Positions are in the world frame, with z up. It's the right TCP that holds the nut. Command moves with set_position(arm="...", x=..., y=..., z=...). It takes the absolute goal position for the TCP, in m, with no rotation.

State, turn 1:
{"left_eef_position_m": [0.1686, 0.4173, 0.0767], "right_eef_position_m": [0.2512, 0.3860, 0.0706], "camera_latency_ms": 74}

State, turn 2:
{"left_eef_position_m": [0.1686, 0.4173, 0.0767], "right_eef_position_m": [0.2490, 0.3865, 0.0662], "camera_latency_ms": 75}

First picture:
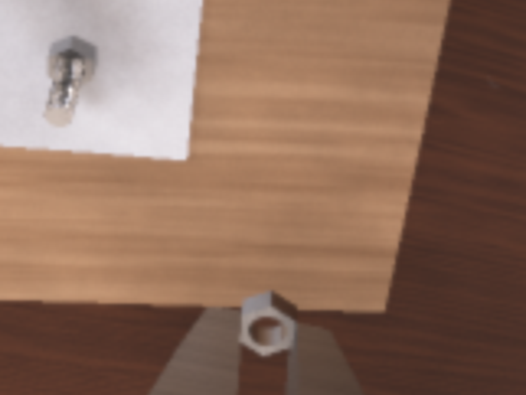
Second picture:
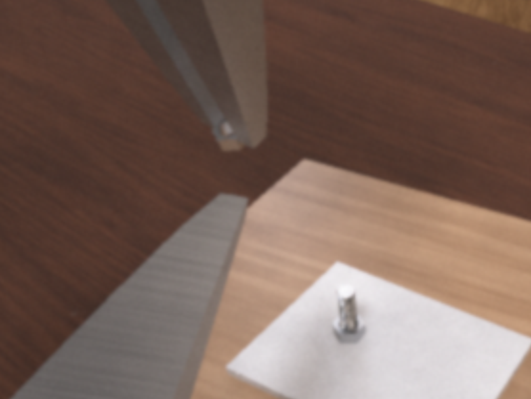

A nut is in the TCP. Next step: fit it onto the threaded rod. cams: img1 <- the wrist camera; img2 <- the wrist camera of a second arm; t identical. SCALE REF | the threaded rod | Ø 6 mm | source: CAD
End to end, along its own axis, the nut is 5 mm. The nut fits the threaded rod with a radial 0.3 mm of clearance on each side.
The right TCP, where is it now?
[0.2490, 0.3865, 0.0662]
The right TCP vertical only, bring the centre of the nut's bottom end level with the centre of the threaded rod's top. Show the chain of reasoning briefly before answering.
Now at [0.2490, 0.3865, 0.0662]
Move by [0.0000, 0.0000, -0.0407]
x: 0.2490 + 0.0000 = 0.2490
y: 0.3865 + 0.0000 = 0.3865
z: 0.0662 - 0.0407 = 0.0255
Answer: set_position(arm="right", x=0.2490, y=0.3865, z=0.0255)
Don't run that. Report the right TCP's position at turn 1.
[0.2512, 0.3860, 0.0706]
